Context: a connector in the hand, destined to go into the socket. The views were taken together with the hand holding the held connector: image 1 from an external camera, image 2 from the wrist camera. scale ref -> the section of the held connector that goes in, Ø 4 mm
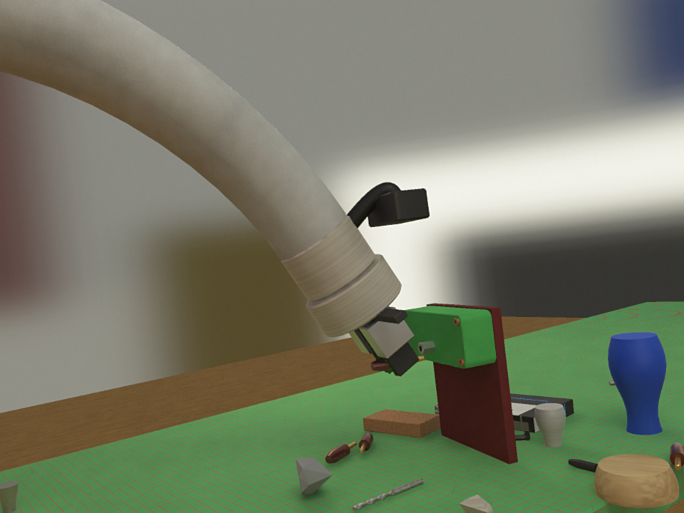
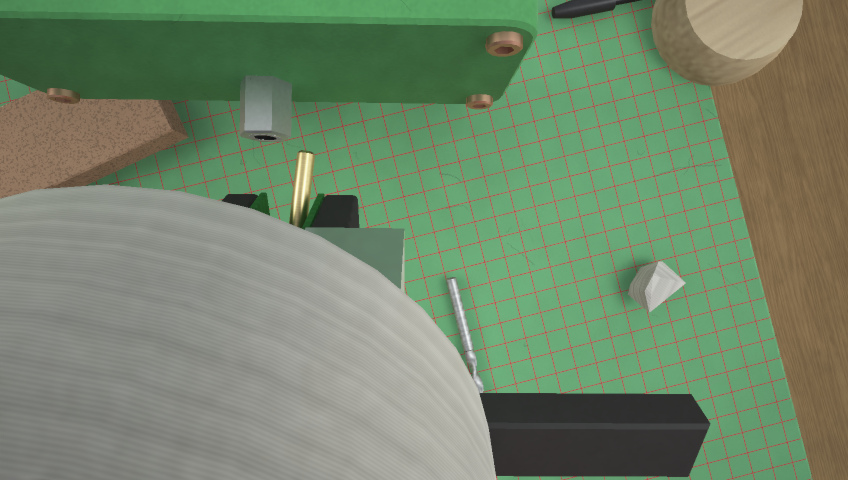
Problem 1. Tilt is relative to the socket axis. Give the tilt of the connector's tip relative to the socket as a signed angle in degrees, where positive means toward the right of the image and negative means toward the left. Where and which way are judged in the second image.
+6°
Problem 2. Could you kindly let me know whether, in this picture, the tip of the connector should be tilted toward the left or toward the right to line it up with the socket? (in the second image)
The tip should be tilted toward the left.
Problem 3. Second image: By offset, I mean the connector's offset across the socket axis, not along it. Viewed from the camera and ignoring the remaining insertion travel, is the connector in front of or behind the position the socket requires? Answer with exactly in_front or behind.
behind
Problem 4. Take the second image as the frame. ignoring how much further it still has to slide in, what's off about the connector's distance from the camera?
it's too far
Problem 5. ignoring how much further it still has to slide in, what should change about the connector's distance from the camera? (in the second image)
make it closer
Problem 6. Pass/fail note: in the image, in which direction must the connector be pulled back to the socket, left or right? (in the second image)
Left
